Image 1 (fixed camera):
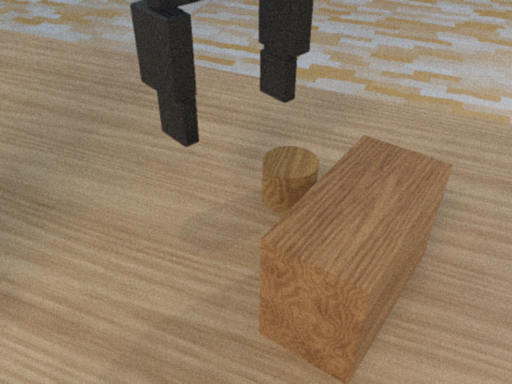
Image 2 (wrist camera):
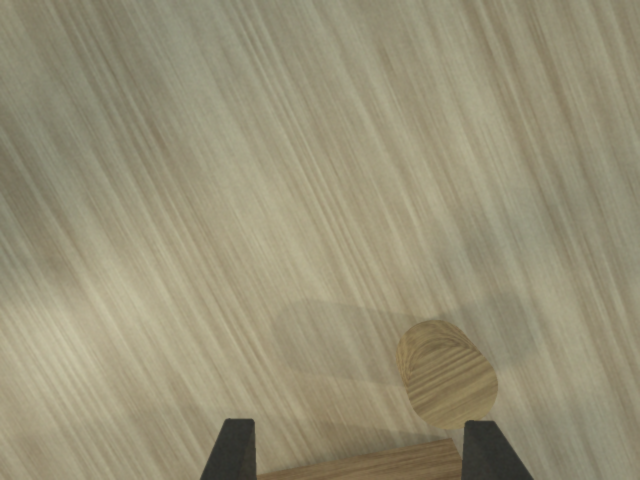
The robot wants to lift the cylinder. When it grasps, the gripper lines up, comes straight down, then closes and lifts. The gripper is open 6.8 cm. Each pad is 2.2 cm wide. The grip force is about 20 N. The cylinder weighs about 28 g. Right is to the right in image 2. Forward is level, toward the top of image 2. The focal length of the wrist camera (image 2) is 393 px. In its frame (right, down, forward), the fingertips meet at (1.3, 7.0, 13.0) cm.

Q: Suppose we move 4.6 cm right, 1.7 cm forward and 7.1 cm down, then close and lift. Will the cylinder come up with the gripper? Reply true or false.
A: false

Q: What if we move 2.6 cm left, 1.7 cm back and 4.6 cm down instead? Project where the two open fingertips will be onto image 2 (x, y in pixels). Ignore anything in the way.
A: (218, 414) and (367, 415)

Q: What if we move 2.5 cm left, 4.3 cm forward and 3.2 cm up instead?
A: (119, 380) and (409, 381)

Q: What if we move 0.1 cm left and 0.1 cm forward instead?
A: (253, 447) and (460, 449)
